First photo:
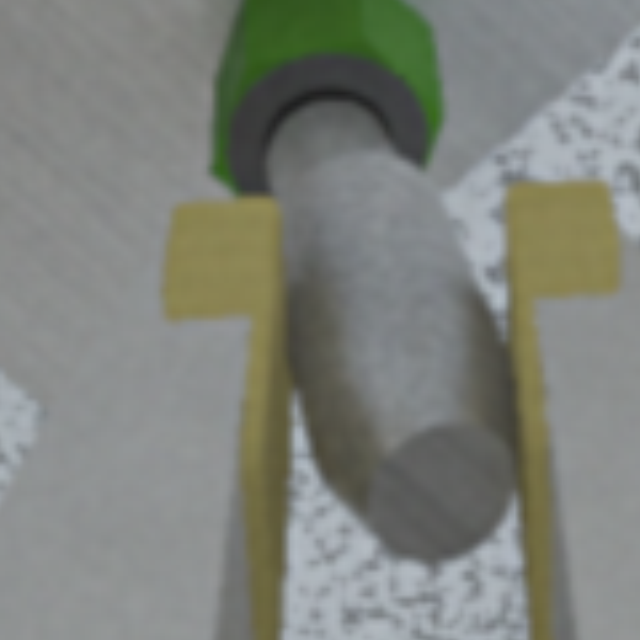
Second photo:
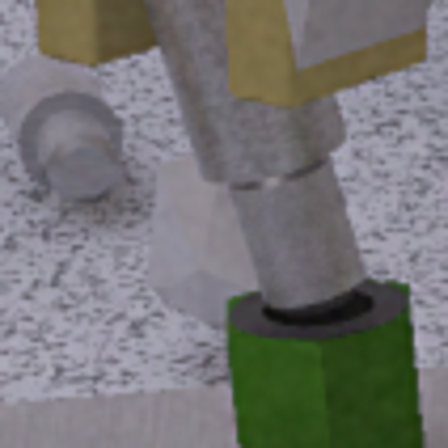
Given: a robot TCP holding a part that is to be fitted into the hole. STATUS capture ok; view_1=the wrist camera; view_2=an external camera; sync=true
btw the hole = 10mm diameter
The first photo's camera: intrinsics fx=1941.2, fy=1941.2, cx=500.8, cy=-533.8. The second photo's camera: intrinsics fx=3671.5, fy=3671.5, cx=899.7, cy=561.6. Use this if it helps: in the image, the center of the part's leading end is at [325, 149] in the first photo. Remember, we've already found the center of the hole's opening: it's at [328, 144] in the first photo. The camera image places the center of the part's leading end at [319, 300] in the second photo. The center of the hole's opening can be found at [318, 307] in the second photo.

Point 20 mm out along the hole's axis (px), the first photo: [334, 316]
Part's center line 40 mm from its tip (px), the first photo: [435, 471]
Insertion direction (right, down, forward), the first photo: [-0.11, -0.25, 0.96]
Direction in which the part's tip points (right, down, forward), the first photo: [-0.25, -0.13, 0.96]
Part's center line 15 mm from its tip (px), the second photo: [270, 144]
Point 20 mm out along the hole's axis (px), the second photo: [295, 91]
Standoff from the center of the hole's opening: 0.8 mm
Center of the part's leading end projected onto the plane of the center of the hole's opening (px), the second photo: [320, 308]
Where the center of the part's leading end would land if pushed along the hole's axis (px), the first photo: [324, 143]
